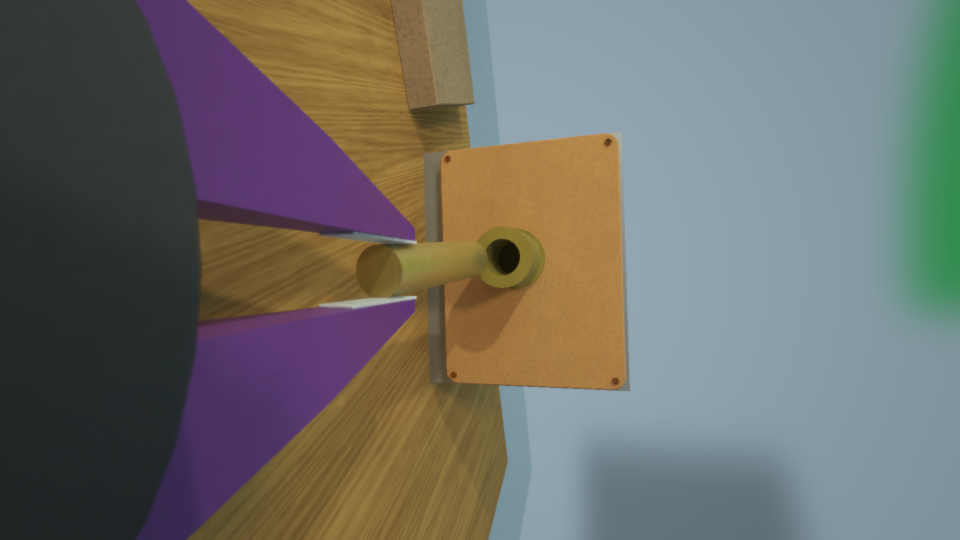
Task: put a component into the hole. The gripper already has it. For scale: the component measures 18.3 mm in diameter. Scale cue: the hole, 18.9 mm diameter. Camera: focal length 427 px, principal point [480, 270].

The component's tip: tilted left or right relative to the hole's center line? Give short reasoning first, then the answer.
Tip at [470, 259]
50 mm back along its center line: [423, 265]
If it were straight, that would be at [434, 256]
The difference has a component of 11.4 px left
At about 2.34 px/mm, that's 11.4 / 2.34 = 4.9 mm
Its back end leans asin(4.9 / 50) = 6° that way, so its tip points right
Answer: right
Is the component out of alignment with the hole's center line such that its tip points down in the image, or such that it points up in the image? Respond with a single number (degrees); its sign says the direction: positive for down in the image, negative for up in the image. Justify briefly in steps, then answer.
Tip at [470, 259]
50 mm back along its center line: [423, 265]
If it were straight, that would be at [434, 256]
The difference has a component of 9.5 px down in the image
At about 2.51 px/mm, that's 9.5 / 2.51 = 3.8 mm
Its back end leans asin(3.8 / 50) = 4° that way, so its tip points up in the image
Answer: -4
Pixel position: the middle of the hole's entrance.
[501, 257]
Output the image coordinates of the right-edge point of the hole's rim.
[520, 256]
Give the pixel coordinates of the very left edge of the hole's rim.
[484, 257]
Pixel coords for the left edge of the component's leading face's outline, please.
[454, 259]
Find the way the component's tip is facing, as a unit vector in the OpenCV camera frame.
[0.36, -0.08, 0.93]
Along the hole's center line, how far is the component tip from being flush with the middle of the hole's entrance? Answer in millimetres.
Can't tell exactly when looking along the axis: probably 1 to 24 mm. A look from the side would settle it.
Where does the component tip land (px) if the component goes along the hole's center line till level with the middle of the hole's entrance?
[474, 259]
